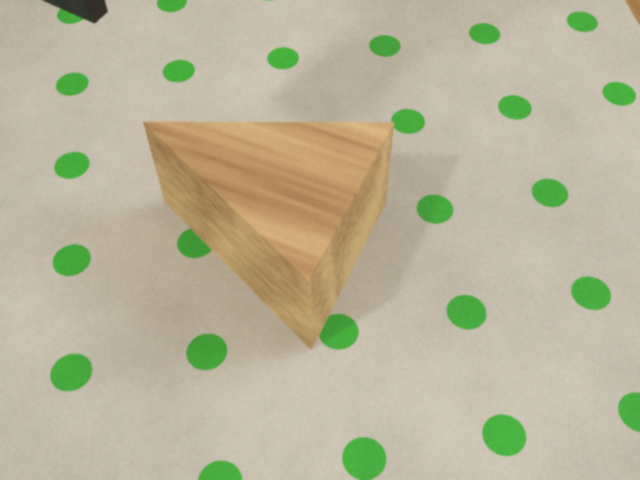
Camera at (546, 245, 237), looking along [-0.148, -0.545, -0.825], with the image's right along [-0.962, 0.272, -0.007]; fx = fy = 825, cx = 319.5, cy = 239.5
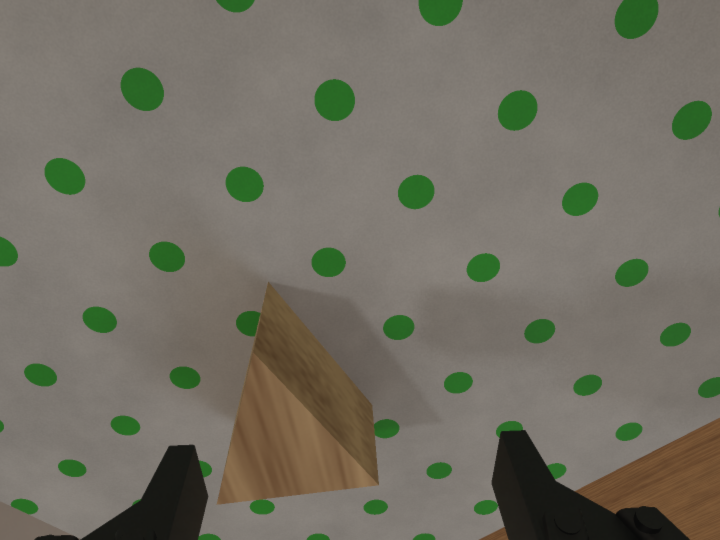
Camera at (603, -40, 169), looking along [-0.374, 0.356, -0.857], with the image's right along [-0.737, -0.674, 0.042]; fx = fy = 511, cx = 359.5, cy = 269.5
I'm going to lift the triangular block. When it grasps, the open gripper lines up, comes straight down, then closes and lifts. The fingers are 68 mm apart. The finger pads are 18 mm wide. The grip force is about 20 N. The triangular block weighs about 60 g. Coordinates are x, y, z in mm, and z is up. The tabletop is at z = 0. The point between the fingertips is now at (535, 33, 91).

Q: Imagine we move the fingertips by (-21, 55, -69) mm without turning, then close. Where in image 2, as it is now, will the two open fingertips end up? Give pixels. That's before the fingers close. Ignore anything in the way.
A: (206, 416) and (377, 409)

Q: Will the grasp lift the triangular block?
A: Yes

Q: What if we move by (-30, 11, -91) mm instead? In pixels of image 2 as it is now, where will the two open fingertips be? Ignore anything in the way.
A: (298, 327) and (462, 321)
